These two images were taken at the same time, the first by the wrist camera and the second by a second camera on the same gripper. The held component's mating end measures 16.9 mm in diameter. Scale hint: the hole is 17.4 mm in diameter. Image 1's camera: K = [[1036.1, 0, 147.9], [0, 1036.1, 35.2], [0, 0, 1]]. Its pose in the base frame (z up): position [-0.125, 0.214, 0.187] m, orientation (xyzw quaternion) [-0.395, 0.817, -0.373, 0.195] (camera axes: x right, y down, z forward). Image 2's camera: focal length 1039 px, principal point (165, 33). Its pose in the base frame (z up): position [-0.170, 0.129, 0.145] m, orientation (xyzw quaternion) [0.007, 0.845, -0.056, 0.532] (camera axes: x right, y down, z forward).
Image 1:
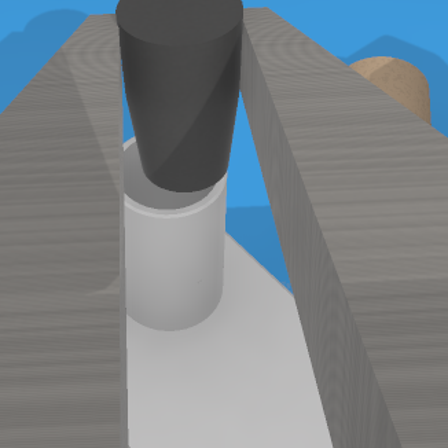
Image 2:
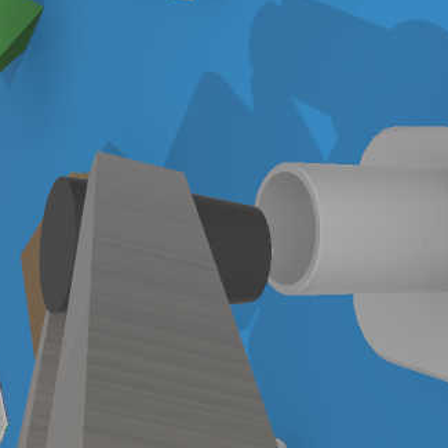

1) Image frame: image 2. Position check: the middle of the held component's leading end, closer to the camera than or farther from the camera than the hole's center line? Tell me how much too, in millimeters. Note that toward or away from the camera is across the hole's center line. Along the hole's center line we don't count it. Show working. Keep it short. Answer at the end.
Image 2: leading end at (250, 253), hole at (284, 228)
Image 1: leading end at (185, 162), hole at (167, 170)
Let g be the gap along the axis, d the offset away from image 2's camera, and s the offset downward in image 2
s ≈ 3.8 mm
In image 2 it looks 4.9 mm out along the axis: 0.85 g + 0.53 d - 0.01 s = 4.9
In image 1 it looks 2.8 mm across the axis (right is positive): -0.69 d - 0.72 s = 2.8
Solving: g = 10.8 mm, d = -8.0 mm
Final answer: 8.0 mm closer

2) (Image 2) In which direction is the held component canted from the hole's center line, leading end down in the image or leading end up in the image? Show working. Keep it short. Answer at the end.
Leading end at (250, 253)
20 mm back along its center line: (117, 246)
If it were straight, that would be at (121, 254)
The difference has a component of 7.0 px up in the image
At about 7.55 px/mm, that's 7.0 / 7.55 = 0.9 mm
Its back end leans asin(0.9 / 20) = 3° that way, so its leading end points down in the image
Final answer: down

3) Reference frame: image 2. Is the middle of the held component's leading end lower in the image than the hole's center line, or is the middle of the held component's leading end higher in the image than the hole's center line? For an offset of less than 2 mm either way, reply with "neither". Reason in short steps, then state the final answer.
Leading end at (250, 253), hole at (284, 228)
Gap along the axis ≈ 10.9 mm
Pushed straight in, it lands at (314, 253)
Its miss has a component of 25.4 px down in the image
Scale that way ≈ 6.76 px/mm
Offset = 25.4 / 6.76 = 3.8 mm
Final answer: lower

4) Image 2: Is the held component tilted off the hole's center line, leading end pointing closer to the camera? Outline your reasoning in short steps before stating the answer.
Leading end at (250, 253)
20 mm back along its center line: (117, 246)
If it were straight, that would be at (121, 254)
The difference has a component of 5.0 px farther from the camera
At about 2.93 px/mm, that's 5.0 / 2.93 = 1.7 mm
Its back end leans asin(1.7 / 20) = 5° that way, so its leading end points closer to the camera
Final answer: yes

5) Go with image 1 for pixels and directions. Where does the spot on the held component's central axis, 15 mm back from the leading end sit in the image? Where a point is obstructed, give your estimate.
(182, 86)

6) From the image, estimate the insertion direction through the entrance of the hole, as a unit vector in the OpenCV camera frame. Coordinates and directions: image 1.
[0.02, 0.76, 0.65]

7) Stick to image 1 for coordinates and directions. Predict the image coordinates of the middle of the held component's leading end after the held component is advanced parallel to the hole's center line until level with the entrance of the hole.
(185, 208)
